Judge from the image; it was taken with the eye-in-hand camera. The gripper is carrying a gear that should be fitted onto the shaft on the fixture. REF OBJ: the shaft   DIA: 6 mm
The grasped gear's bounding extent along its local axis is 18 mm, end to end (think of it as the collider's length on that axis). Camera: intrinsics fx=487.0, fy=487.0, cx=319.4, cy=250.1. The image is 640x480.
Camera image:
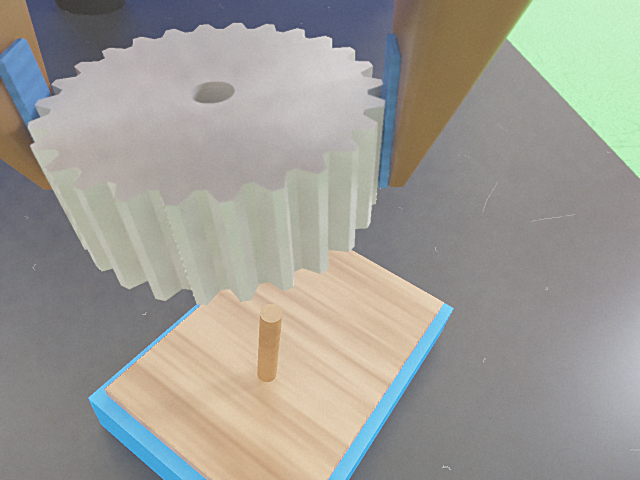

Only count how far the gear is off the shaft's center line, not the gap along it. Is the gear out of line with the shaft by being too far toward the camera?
Yes
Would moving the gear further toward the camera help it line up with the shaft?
No
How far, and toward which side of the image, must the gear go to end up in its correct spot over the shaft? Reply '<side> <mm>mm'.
right 9mm
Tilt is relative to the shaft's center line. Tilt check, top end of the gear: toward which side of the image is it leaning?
Left
